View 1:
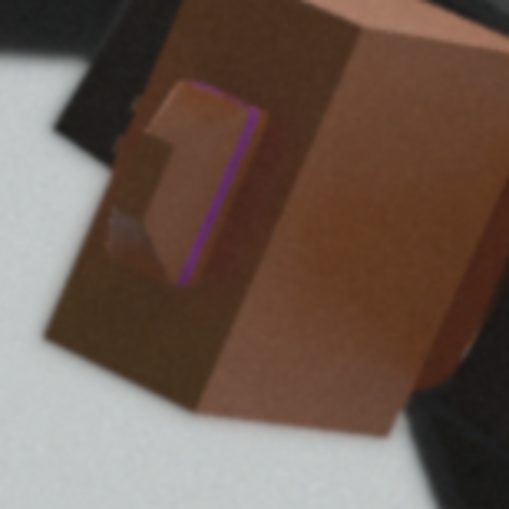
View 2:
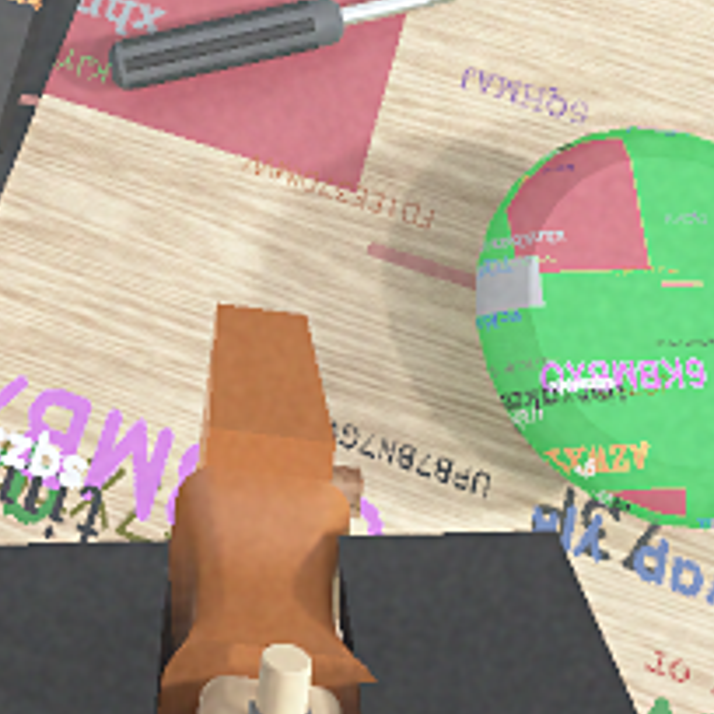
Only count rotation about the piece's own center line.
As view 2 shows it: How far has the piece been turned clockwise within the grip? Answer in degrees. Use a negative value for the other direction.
9
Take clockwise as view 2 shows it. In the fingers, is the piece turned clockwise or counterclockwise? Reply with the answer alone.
clockwise
